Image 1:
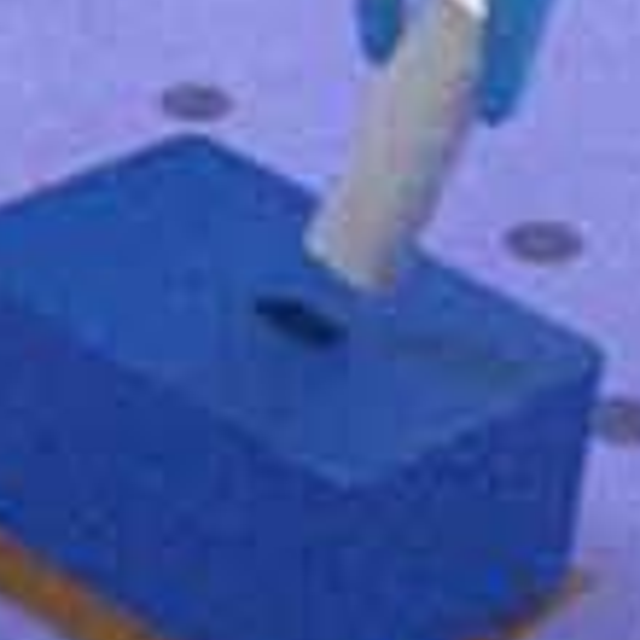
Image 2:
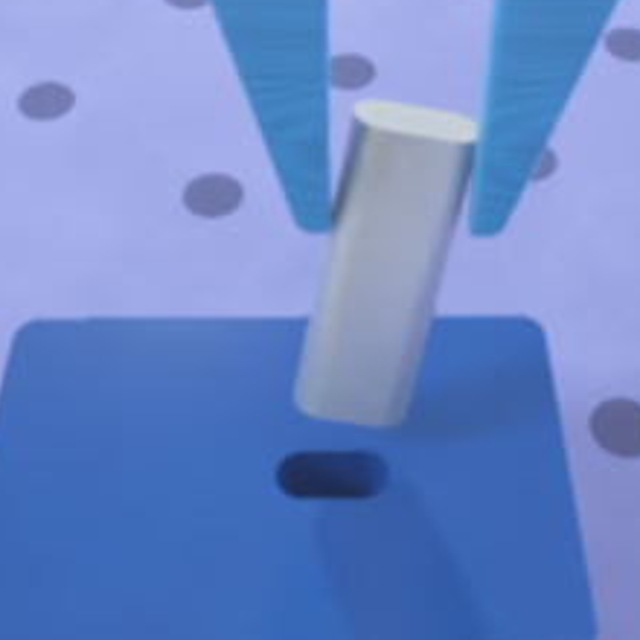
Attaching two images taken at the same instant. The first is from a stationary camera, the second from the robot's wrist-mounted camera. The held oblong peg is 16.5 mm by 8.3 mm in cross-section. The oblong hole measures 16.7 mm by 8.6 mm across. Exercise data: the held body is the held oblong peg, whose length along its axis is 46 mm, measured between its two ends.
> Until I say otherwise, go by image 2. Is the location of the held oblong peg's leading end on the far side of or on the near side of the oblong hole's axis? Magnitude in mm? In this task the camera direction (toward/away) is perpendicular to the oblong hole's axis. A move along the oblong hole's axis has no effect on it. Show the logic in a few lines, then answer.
Image 2: leading end at [350, 404], oblong hole at [332, 474]
Image 1: leading end at [349, 265], oblong hole at [300, 322]
Let g be the gap along the axis, d the offset away from image 2's camera, and s the offset to the right in image 2
s ≈ 2.5 mm
In image 2 it looks 10.0 mm out along the axis: 0.58 g + 0.82 d - 0.01 s = 10.0
In image 1 it looks 9.0 mm out along the axis: 0.87 g + 0.39 d - 0.31 s = 9.0
Solving: g = 8.4 mm, d = 6.3 mm
Answer: 6.3 mm to the far side
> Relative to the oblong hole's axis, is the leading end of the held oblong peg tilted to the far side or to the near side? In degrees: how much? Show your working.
Leading end at [350, 404]
30 mm back along its center line: [391, 228]
If it were straight, that would be at [351, 255]
The difference has a component of 32.8 px to the far side
At about 5.32 px/mm, that's 32.8 / 5.32 = 6.2 mm
Its rear end leans asin(6.2 / 30) = 12° that way, so its leading end points to the near side
Answer: 12 degrees to the near side
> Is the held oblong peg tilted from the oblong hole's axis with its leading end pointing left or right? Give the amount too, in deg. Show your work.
Leading end at [350, 404]
30 mm back along its center line: [391, 228]
If it were straight, that would be at [351, 255]
The difference has a component of 41.6 px right
At about 7.73 px/mm, that's 41.6 / 7.73 = 5.4 mm
Its rear end leans asin(5.4 / 30) = 10° that way, so its leading end points left
Answer: 10 degrees left
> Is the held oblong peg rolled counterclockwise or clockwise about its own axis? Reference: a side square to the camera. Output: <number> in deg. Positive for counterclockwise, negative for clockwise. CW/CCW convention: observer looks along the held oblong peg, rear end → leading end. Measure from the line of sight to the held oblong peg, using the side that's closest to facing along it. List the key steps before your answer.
Across its leading end, its midline runs from [294, 396] to [404, 411]
Square to the camera, that would run from [295, 390] to [404, 417]
So it's rolled about 9° counterclockwise
Answer: 9
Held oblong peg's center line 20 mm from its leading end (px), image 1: [404, 151]
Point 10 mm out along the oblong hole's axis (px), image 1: [309, 261]
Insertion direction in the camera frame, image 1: [-0.15, 0.93, 0.34]
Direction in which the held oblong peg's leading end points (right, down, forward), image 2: [-0.20, 0.83, 0.51]
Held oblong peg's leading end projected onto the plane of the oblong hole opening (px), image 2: [349, 439]
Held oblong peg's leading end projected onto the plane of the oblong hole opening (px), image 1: [341, 316]
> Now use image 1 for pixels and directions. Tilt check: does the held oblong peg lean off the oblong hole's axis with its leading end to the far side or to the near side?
Near side
